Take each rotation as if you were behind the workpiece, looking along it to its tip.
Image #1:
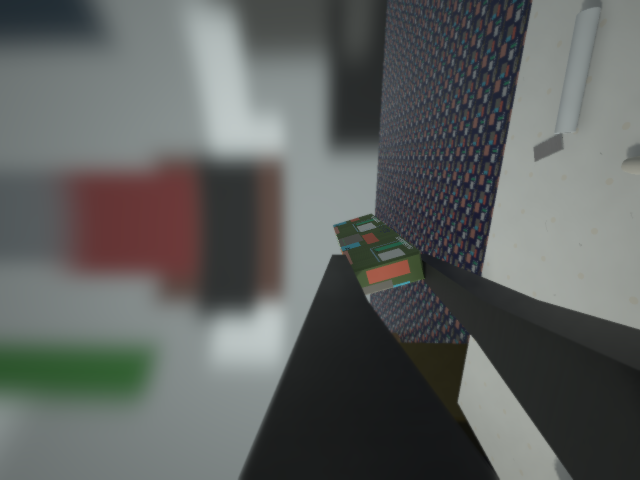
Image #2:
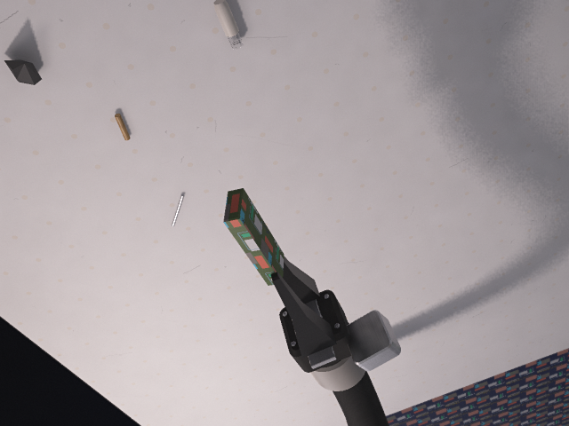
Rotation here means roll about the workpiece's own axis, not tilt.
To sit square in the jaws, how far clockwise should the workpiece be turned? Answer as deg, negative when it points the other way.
17
